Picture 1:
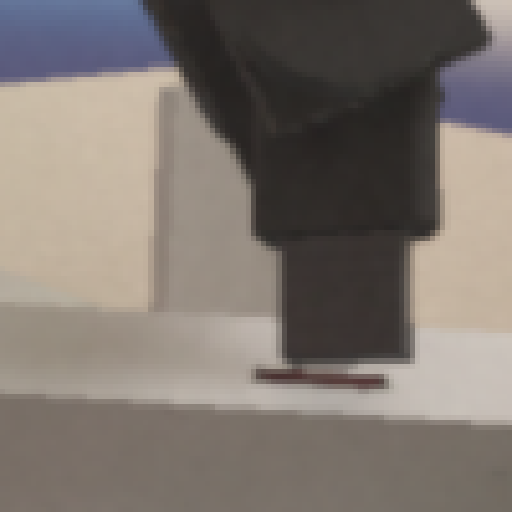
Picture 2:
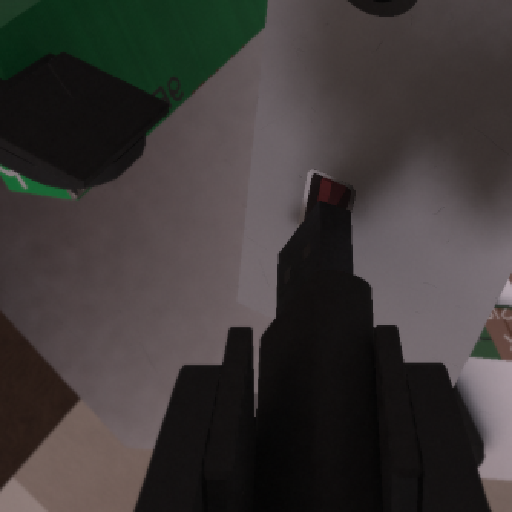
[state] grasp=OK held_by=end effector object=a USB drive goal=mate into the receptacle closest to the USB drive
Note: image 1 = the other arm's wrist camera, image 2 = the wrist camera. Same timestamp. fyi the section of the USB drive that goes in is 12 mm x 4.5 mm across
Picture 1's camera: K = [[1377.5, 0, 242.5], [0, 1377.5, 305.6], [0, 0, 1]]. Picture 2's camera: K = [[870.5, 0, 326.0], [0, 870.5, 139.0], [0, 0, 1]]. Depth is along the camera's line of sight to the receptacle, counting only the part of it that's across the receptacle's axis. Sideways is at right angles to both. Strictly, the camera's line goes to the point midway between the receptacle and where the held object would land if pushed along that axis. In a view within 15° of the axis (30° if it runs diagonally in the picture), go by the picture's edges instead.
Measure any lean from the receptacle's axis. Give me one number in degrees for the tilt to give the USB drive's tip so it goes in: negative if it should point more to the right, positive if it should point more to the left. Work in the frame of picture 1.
+4°
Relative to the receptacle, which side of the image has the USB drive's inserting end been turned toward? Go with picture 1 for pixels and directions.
Right
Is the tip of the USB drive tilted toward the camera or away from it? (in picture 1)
toward
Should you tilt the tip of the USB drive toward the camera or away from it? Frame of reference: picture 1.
away
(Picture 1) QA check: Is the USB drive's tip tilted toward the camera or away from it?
The tip is tilted 25° toward the camera.
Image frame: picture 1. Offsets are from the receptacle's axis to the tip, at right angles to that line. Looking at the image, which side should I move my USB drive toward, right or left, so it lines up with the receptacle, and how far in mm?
Left, 2 mm
